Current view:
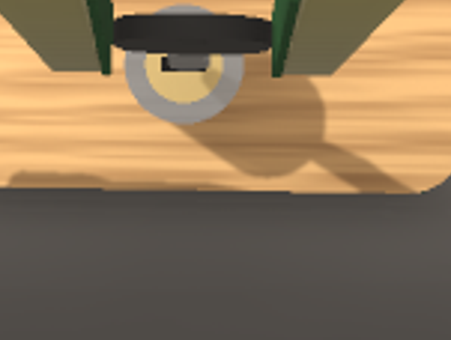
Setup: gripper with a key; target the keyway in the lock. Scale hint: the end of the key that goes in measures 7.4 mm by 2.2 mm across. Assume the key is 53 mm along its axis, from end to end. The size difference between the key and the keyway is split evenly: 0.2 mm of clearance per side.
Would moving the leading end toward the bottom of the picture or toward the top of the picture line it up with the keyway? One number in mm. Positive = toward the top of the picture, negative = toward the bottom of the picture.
0
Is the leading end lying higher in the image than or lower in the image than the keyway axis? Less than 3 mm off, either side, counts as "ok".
ok
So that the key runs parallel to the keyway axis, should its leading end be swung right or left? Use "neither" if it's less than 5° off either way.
neither
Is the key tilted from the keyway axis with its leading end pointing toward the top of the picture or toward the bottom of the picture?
Down
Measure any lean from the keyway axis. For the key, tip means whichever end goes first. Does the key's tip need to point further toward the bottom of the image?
No
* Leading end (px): (192, 64)
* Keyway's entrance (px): (183, 64)
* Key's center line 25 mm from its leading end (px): (192, 48)
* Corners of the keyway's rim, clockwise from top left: (161, 56), (206, 57), (206, 71), (161, 70)
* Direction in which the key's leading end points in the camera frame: [0.00, 0.13, 0.99]
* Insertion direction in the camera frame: [0.00, 0.04, 1.00]
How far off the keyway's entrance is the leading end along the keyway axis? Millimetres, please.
Unclear when looking along the axis: probably 0 to 14 mm. A side view would help.
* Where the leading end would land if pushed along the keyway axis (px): (192, 64)
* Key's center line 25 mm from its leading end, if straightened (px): (192, 63)
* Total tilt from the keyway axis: 5°
